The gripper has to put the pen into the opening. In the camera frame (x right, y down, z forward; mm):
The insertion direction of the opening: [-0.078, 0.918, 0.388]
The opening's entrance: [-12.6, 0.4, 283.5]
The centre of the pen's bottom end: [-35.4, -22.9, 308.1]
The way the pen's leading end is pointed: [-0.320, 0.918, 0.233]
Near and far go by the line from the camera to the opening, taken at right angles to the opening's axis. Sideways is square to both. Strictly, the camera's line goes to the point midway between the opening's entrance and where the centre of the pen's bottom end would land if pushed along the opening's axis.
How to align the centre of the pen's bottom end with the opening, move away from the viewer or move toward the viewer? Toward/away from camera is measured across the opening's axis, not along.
toward
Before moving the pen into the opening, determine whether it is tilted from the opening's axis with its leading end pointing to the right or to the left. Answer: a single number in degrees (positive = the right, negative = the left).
-14.7
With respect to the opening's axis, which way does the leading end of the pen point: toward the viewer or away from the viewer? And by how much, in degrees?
toward, 7.6°
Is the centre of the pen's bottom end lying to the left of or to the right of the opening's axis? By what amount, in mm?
left, 21.8 mm
